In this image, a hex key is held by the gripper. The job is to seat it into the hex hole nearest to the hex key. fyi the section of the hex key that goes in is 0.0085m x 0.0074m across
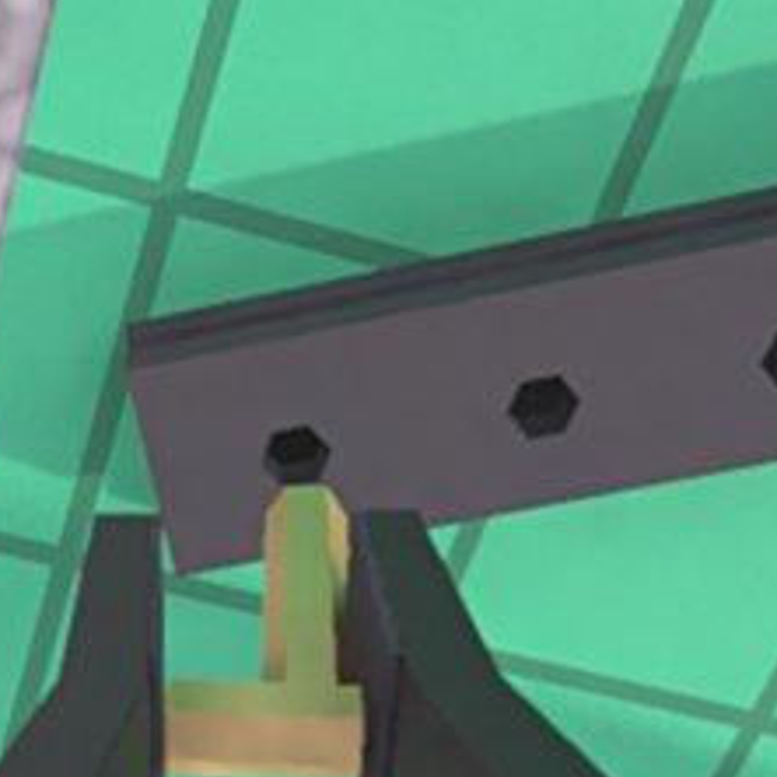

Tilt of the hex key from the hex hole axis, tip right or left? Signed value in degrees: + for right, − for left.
6
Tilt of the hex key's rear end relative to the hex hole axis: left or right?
left
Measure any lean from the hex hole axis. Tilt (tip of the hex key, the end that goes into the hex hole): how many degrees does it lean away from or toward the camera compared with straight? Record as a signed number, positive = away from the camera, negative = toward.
-4°
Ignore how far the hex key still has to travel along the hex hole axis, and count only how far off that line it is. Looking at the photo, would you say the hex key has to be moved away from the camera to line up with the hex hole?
Yes
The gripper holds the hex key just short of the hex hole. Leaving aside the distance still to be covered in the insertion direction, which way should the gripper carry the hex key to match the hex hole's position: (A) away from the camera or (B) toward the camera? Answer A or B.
A
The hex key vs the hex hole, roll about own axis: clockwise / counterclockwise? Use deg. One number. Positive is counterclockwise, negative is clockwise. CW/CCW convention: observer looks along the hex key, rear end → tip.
-12
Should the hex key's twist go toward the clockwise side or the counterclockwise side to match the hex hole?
counterclockwise
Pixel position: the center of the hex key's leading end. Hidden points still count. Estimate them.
(305,513)
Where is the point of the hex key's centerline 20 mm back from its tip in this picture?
(307,625)
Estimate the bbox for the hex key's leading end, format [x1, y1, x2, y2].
[273, 487, 337, 538]
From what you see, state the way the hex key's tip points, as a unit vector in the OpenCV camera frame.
[0.08, -0.55, 0.83]
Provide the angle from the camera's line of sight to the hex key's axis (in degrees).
32
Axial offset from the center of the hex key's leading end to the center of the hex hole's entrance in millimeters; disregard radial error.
20.2 mm
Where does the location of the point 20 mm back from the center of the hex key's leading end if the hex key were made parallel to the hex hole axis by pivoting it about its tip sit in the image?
(325,610)
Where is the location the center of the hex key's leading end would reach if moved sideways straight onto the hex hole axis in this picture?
(312,537)
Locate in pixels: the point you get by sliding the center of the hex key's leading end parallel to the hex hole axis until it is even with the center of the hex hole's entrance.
(289,434)
